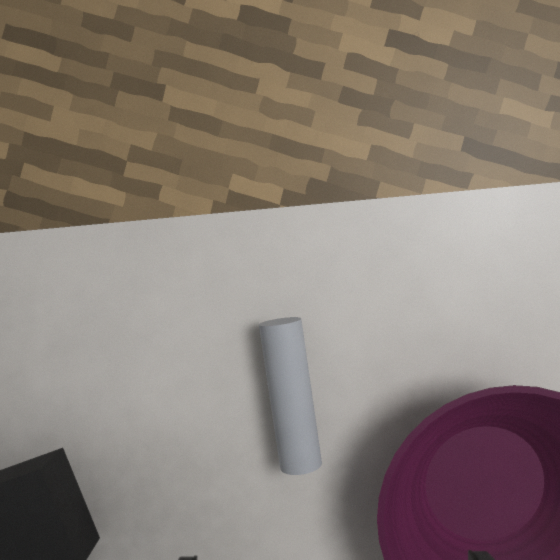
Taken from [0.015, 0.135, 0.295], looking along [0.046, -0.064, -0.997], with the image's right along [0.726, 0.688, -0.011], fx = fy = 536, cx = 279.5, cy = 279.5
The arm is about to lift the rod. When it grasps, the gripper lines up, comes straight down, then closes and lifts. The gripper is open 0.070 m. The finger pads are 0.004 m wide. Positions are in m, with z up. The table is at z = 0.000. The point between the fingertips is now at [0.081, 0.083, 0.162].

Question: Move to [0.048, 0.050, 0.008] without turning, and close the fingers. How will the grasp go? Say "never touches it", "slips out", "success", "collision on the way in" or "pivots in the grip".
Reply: collision on the way in
